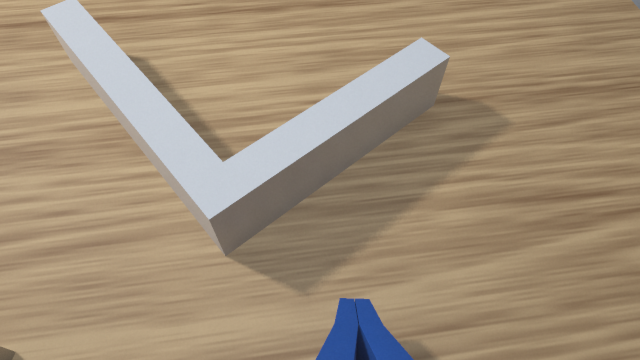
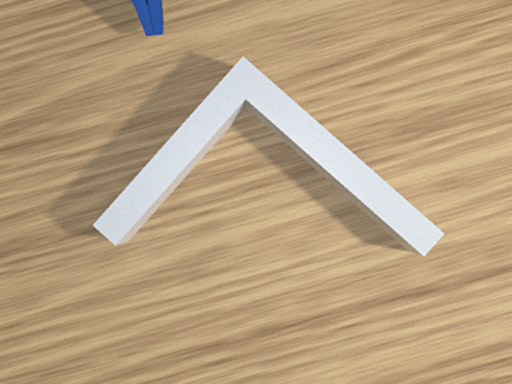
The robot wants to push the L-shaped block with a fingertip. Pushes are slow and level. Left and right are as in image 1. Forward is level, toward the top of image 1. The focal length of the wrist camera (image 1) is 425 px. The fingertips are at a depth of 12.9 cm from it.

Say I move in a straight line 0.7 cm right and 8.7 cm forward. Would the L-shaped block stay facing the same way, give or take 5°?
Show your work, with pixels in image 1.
The push goes from (353, 317) to (362, 106).
In image 1, it goes mostly up.
The center of mass is at (226, 119). Projected to the push's height, it's at (227, 123).
The push's line passes right of the center of mass.
Pushing up, right of the center of mass, turns it counterclockwise.
Answer: No

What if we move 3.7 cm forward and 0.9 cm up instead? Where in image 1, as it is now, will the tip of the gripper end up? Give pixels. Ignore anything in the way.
(351, 197)
